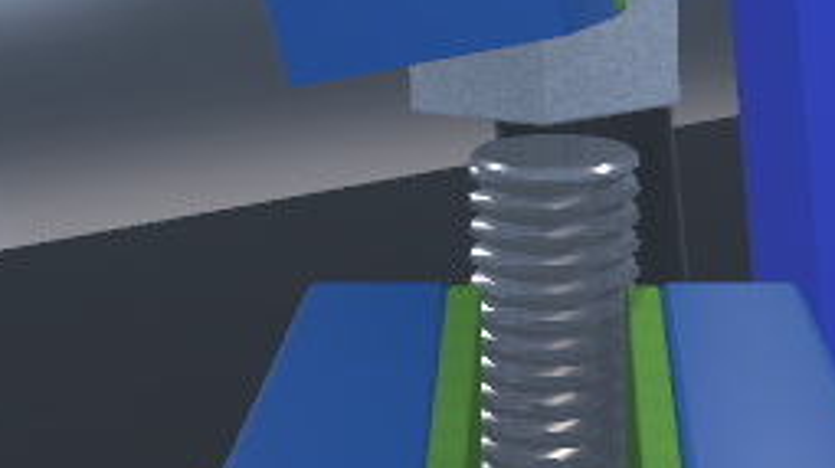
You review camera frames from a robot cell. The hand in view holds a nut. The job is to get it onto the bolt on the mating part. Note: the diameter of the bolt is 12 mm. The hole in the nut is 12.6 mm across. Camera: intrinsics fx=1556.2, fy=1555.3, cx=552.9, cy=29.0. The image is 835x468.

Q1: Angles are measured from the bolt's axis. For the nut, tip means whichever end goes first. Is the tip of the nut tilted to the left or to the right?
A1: The tip is tilted to the right.
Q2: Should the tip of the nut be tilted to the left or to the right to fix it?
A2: The tip should be tilted to the left.
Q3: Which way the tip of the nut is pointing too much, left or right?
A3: It points too much to the right.
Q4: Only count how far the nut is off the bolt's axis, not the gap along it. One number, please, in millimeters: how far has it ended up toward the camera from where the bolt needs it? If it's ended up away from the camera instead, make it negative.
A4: -12 mm
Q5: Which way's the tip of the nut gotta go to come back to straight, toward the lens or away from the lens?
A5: Toward
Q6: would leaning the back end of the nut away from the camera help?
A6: yes
